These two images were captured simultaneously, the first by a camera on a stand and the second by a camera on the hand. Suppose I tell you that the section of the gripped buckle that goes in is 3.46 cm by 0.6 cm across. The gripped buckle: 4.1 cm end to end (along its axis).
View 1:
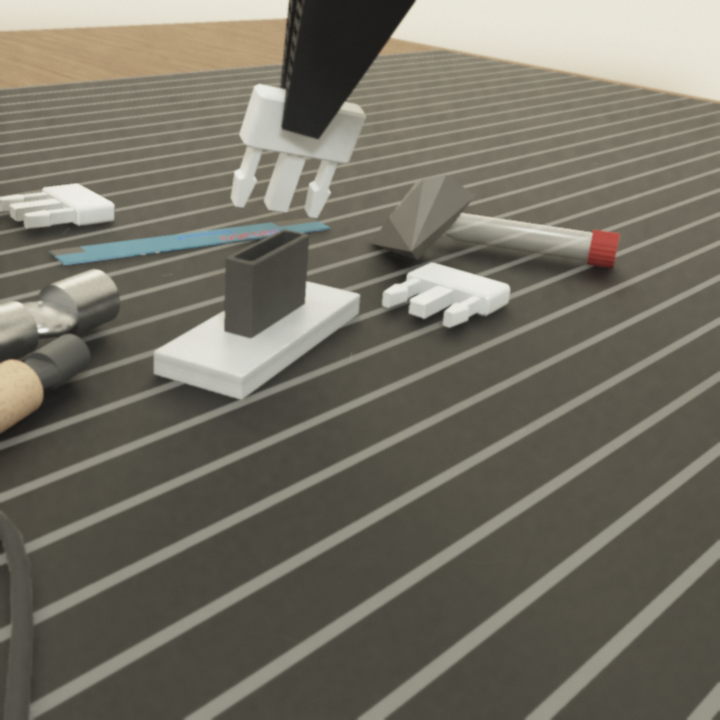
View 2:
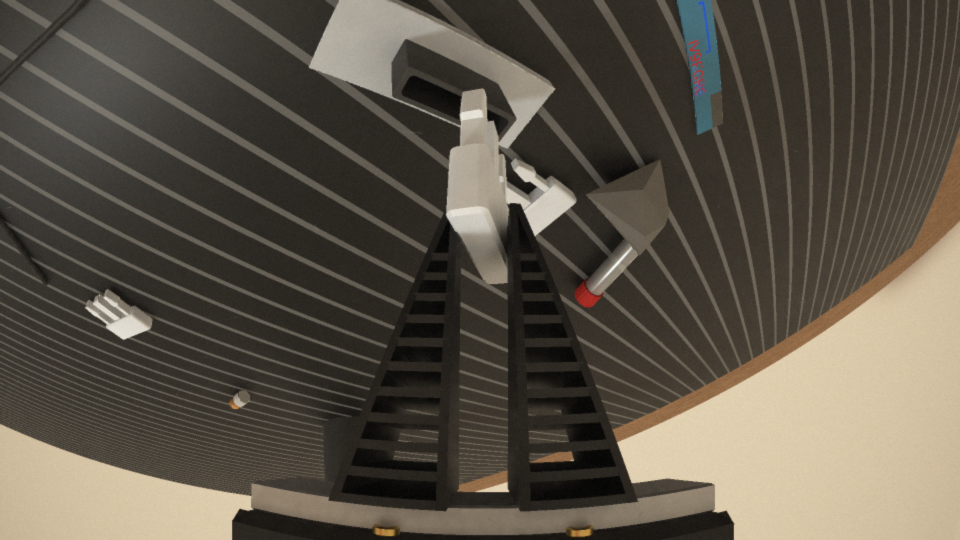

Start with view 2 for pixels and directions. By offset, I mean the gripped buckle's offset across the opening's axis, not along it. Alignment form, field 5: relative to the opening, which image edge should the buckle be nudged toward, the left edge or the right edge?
Left edge
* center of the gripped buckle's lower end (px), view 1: (274, 207)
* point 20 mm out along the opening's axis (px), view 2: (467, 141)
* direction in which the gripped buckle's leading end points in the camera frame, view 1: [-0.34, 0.78, 0.52]
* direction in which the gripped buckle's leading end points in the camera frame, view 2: [0.01, -0.91, 0.41]
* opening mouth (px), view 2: (457, 107)
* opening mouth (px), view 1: (269, 245)

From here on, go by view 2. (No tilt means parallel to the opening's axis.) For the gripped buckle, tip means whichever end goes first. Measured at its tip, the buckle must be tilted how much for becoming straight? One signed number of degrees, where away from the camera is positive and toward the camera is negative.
+11°

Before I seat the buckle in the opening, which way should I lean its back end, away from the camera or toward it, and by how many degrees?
Toward the camera, by 11 degrees.

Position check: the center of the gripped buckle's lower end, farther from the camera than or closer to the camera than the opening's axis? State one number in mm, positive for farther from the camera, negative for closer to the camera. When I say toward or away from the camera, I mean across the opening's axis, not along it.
+3.7

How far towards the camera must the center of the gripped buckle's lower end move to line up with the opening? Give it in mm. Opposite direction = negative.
+3.7
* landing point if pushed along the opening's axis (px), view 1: (273, 239)

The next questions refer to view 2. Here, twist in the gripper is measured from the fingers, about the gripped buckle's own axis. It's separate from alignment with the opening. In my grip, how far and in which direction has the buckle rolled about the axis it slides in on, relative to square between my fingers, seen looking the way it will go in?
13° counterclockwise

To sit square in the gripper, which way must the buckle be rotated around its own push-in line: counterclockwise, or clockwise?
It must be rotated clockwise, by 13 degrees.
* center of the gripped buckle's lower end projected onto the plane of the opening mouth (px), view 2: (478, 110)

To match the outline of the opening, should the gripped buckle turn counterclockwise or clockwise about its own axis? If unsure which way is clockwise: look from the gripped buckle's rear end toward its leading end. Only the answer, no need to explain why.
counterclockwise

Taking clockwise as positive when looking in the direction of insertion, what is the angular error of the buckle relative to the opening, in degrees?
42°

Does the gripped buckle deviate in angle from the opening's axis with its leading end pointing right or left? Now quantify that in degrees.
right, 14°

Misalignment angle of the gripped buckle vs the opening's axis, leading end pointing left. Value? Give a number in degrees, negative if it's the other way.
-14
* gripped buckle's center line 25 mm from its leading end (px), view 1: (297, 143)
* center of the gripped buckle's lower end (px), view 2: (485, 129)
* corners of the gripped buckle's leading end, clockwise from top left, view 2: (461, 92), (483, 88), (505, 160), (487, 163)
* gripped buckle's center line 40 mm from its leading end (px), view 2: (486, 250)
